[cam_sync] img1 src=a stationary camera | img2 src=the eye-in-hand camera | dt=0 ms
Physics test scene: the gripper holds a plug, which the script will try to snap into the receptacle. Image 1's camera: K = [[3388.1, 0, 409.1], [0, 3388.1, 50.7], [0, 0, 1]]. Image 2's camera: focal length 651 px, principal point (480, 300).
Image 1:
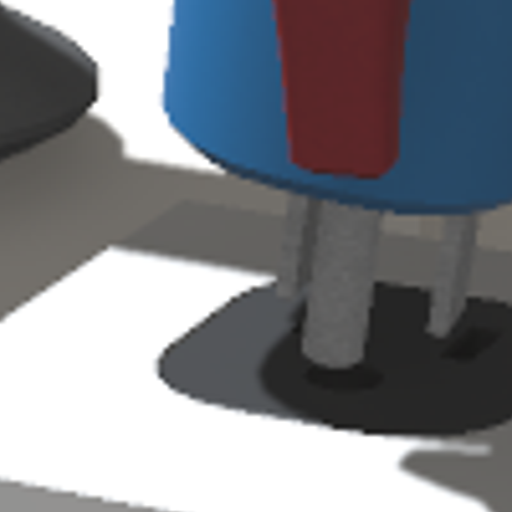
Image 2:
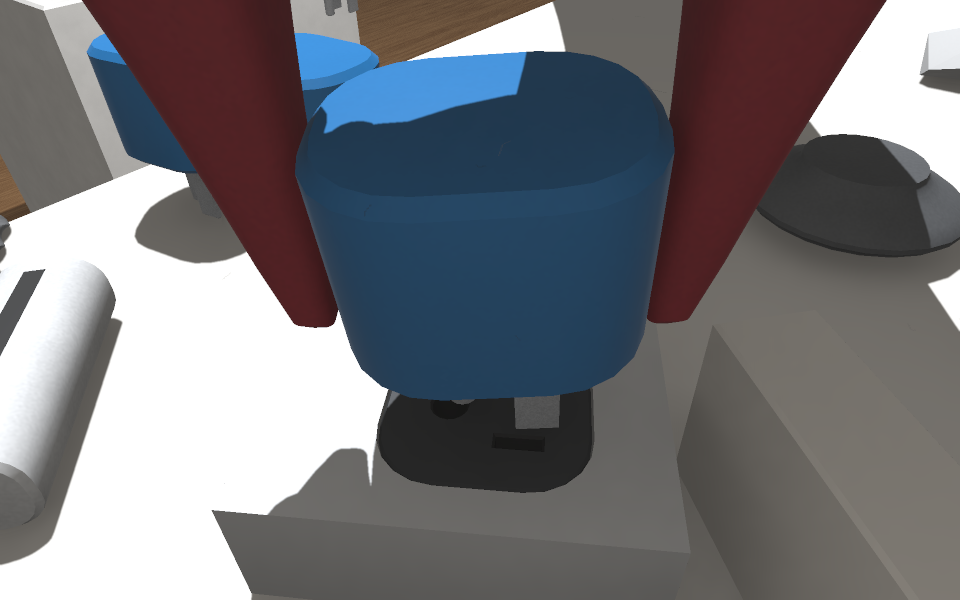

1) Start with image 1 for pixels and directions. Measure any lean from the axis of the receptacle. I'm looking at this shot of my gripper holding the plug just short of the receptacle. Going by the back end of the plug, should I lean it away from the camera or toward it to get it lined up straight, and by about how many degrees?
Away from the camera, 4.3°

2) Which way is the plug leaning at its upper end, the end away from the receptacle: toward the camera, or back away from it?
Toward the camera

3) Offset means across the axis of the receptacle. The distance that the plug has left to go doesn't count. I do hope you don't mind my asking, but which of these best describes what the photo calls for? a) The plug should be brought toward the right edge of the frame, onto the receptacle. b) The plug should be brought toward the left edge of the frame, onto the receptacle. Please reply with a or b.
a

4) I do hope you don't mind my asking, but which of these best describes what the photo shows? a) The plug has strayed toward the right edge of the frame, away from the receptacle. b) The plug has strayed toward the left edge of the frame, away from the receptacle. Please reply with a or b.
b

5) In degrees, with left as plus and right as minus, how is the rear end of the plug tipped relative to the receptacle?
-5.7°

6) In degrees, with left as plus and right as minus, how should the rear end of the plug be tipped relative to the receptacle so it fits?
+5.7°

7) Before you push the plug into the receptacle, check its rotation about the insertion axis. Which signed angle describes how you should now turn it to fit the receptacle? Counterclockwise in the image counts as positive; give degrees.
-6.2°

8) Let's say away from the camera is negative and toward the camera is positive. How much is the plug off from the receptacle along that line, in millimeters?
-2.6 mm
